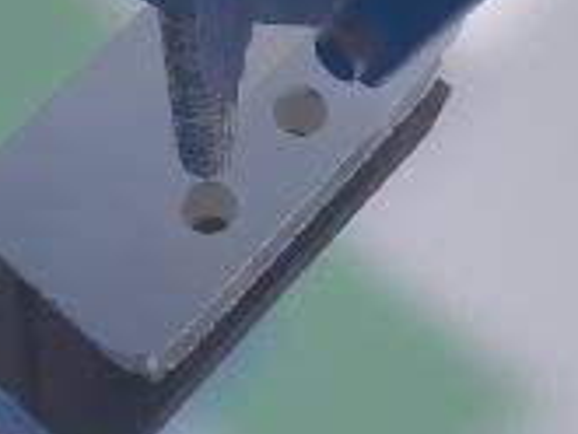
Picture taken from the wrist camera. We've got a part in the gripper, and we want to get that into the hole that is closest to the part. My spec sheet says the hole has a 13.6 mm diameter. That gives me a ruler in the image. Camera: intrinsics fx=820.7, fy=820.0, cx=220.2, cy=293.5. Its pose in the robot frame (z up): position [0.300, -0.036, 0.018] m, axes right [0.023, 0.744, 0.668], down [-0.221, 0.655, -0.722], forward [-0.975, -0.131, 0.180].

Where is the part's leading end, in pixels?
[205, 152]
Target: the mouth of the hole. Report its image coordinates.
[208, 207]
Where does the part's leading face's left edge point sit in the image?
[177, 153]
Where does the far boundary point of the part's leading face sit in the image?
[204, 125]
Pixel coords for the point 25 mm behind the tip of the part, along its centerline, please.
[202, 92]
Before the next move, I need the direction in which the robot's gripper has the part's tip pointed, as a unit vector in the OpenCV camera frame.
[0.00, 0.24, 0.97]
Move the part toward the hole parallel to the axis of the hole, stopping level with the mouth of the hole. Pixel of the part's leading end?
[208, 206]
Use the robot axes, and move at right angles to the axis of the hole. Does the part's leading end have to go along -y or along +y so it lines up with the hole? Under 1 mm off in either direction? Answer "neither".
neither
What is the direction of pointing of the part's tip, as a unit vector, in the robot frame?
[-1.00, 0.04, 0.00]
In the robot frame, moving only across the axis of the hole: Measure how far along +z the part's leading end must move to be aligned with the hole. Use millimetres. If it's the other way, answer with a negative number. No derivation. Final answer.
-0.1
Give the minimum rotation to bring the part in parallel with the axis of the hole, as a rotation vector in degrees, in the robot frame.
[0, 0, 0]
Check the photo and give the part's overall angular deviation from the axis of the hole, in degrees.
0°
